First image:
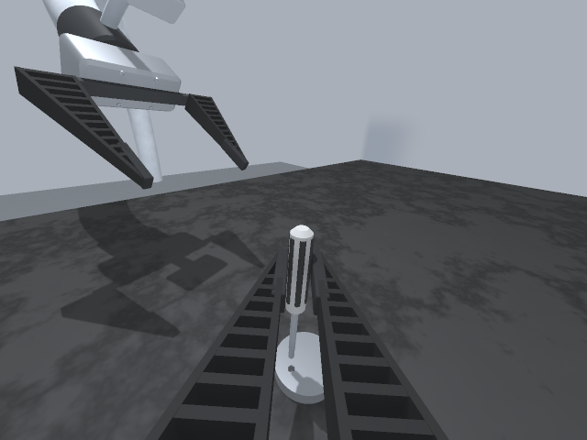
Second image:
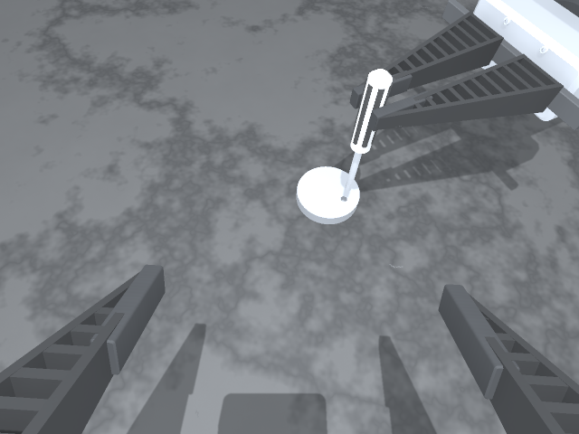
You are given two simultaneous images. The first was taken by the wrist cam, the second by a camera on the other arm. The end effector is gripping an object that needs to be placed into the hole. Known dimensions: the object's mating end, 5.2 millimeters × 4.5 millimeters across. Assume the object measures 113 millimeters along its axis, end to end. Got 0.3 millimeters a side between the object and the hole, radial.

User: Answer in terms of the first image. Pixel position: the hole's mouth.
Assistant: [291, 368]

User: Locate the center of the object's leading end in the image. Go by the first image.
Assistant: [291, 356]

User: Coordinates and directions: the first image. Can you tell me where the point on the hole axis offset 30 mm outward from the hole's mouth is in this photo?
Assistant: [293, 343]

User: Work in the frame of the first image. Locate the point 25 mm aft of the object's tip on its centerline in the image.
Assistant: [293, 333]

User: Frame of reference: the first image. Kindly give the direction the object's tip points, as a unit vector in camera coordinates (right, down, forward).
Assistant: [-0.06, 0.92, 0.40]

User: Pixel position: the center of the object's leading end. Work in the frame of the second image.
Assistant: [347, 188]

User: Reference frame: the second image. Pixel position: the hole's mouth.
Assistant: [344, 198]

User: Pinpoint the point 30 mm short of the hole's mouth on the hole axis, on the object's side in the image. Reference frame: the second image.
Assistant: [350, 177]

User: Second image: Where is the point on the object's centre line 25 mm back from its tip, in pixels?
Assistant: [353, 169]

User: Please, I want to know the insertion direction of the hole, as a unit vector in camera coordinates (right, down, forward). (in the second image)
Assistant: [-0.04, 0.52, 0.85]

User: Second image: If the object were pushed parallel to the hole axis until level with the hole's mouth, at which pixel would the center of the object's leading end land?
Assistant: [344, 199]

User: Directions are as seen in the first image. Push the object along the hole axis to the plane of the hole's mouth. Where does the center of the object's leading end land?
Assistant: [290, 368]

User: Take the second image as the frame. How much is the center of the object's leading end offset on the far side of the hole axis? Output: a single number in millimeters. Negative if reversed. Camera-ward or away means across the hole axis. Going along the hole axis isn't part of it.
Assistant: -0.7

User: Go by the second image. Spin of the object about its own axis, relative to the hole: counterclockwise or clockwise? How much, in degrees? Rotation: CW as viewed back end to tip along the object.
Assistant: Unclear from this view: probably between 22° clockwise and 16° counterclockwise. I'd look again from closer, or from another side.

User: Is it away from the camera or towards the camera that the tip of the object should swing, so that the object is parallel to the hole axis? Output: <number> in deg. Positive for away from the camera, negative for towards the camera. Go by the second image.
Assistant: 0
